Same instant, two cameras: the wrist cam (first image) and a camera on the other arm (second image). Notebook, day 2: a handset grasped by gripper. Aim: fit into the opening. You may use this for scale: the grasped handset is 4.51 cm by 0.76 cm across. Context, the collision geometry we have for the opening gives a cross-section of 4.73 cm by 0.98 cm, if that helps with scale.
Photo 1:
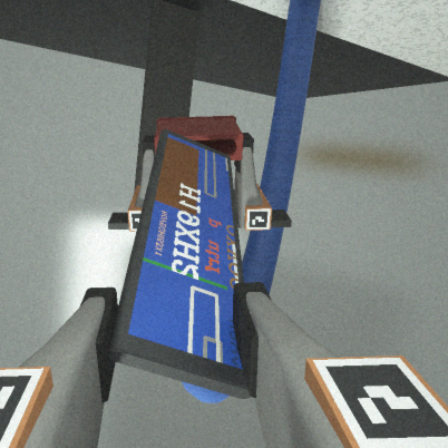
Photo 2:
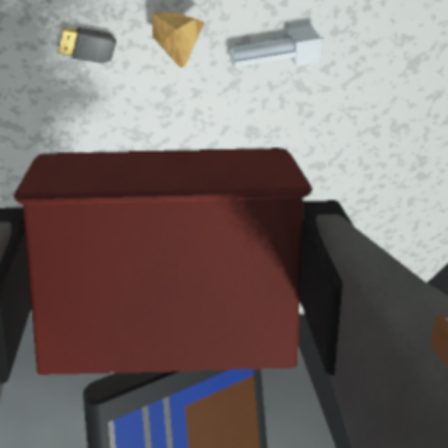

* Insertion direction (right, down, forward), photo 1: [0.04, -0.41, 0.91]
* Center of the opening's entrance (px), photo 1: (198, 148)
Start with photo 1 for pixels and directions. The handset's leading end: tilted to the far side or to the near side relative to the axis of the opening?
Near side
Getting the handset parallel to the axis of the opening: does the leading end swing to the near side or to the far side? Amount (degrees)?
Far side, 11 degrees
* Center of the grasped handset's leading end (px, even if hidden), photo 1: (195, 146)
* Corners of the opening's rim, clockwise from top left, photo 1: (160, 141), (237, 139), (236, 154), (161, 156)
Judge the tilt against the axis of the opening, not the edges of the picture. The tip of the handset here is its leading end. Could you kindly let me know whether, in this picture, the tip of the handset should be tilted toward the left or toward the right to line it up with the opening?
The tip should be tilted toward the left.
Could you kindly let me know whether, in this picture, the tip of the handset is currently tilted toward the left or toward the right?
The tip is tilted toward the right.
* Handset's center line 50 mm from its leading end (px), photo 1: (192, 200)
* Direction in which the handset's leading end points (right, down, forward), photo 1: [0.10, -0.59, 0.80]
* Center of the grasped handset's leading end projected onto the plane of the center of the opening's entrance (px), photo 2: (175, 327)
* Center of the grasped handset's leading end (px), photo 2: (175, 358)
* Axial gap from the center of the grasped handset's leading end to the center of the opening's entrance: 9 mm
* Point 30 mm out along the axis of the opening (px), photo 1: (200, 166)
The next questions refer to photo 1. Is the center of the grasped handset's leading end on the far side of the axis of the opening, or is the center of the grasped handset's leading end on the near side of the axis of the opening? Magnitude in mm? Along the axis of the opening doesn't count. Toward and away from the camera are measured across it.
Near side, 4 mm
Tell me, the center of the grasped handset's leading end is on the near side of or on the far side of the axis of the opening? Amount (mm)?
Near side, 4 mm
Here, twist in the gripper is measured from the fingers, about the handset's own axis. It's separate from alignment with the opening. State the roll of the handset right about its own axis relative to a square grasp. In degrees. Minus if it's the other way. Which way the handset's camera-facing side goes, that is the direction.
25
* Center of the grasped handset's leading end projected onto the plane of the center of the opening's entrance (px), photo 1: (195, 142)
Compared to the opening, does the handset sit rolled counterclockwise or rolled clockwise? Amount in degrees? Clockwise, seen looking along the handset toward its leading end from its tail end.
Clockwise, 26 degrees
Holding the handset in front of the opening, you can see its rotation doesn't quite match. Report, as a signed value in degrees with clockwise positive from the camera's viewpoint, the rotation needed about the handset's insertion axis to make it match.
-26 degrees
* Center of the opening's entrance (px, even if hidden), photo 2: (166, 340)
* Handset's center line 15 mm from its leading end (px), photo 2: (181, 421)
